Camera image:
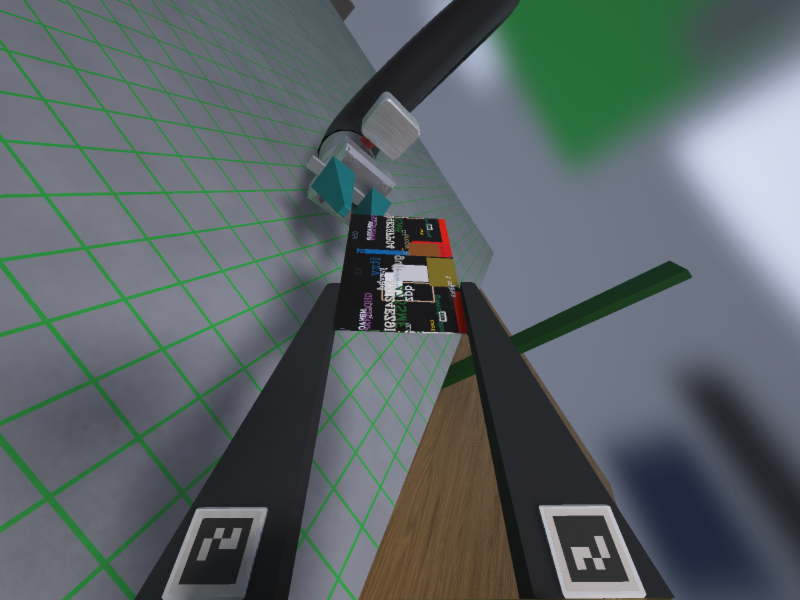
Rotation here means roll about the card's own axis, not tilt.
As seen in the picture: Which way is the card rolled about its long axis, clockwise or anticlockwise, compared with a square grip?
Clockwise
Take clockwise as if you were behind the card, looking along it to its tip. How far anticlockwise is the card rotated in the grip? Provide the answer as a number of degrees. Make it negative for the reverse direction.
-5
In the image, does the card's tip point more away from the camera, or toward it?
Away
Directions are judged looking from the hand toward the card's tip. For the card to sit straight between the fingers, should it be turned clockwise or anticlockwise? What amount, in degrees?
Anticlockwise, 5°
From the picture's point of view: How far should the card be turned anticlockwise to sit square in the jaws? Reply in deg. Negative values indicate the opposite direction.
5
